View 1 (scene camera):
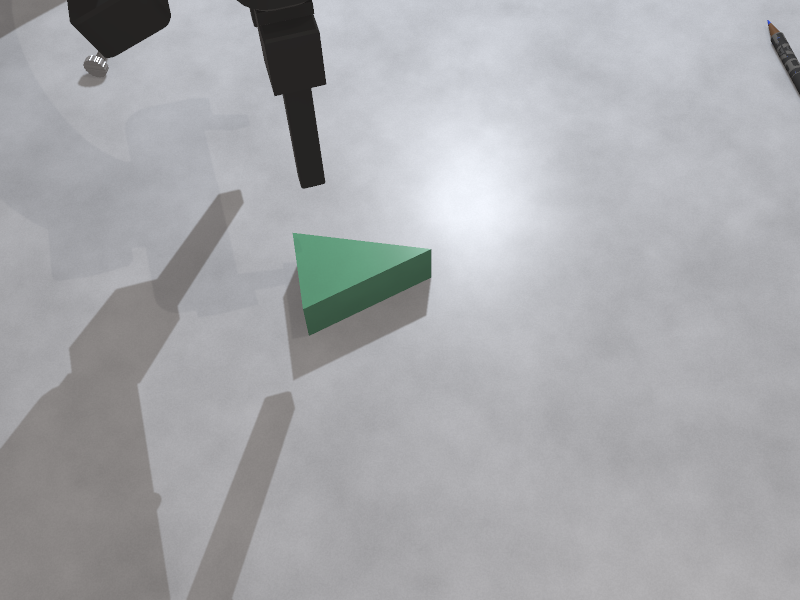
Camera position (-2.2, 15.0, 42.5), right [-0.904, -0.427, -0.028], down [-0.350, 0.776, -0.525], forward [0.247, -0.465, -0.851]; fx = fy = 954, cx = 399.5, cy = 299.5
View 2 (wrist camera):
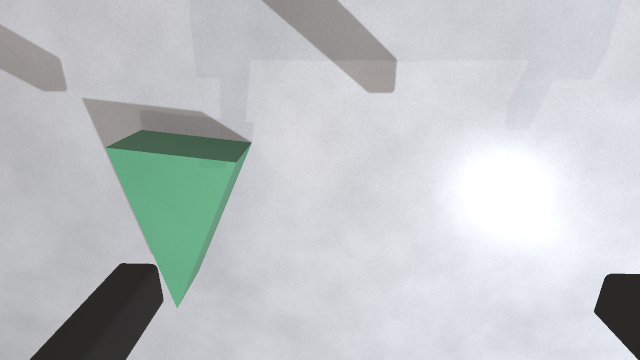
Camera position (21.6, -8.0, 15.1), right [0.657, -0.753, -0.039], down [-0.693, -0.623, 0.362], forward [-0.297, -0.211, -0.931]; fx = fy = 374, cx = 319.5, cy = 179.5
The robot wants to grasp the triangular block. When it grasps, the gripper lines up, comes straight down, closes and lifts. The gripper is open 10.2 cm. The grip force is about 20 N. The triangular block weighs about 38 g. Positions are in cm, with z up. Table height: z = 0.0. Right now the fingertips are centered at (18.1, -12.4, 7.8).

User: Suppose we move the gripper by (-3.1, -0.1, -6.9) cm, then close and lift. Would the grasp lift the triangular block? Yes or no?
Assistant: No

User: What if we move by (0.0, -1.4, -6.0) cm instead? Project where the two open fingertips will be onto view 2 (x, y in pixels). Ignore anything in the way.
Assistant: (257, 209) and (518, 213)

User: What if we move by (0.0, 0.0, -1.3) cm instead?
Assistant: (181, 254) and (566, 262)

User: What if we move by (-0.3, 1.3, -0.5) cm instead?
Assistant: (121, 248) and (539, 256)
